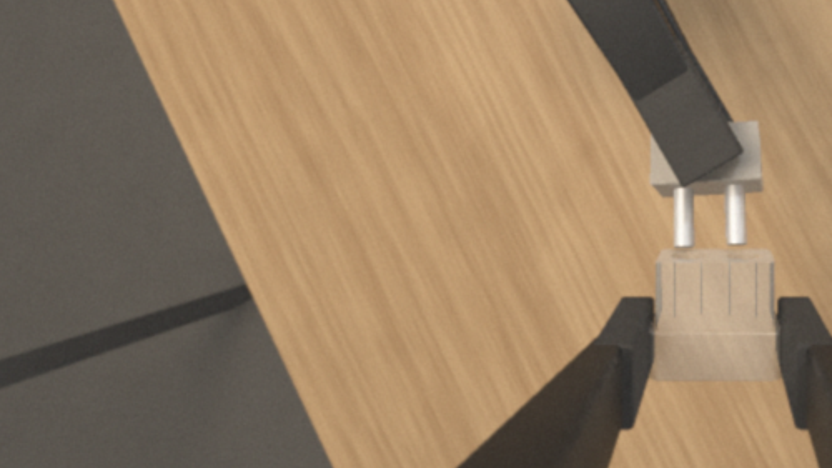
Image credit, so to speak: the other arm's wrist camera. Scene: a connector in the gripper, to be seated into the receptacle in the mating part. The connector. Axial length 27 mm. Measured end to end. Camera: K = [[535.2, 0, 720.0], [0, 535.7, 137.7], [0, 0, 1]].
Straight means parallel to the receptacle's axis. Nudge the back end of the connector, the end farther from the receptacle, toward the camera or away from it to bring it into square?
Toward the camera

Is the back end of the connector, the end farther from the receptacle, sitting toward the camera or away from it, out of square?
Away from it

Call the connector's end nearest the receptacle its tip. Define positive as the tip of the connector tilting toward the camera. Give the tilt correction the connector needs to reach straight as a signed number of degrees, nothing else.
-20

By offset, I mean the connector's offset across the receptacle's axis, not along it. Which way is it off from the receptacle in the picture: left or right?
Left

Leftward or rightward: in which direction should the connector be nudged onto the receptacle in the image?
Rightward

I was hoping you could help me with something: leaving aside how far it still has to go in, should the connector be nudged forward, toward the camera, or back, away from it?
forward

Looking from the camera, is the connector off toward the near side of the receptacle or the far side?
Far side
